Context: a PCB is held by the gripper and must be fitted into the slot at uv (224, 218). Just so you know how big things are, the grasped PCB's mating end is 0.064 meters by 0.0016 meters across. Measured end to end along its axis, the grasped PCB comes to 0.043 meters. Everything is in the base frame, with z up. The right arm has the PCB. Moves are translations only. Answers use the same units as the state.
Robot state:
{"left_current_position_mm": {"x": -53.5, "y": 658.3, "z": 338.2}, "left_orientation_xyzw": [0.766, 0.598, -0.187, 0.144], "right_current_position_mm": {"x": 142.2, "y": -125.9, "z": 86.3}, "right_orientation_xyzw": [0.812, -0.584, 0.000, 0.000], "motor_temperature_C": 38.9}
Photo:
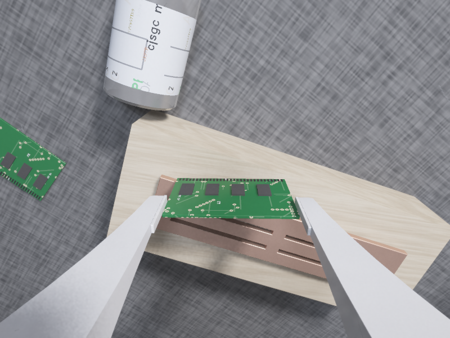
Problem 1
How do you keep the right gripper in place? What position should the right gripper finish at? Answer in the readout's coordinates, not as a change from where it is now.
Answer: {"x": 142.2, "y": -125.9, "z": 86.3}
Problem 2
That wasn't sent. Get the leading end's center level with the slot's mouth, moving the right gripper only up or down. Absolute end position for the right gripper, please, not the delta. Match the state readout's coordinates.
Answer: {"x": 142.2, "y": -125.9, "z": 85.2}
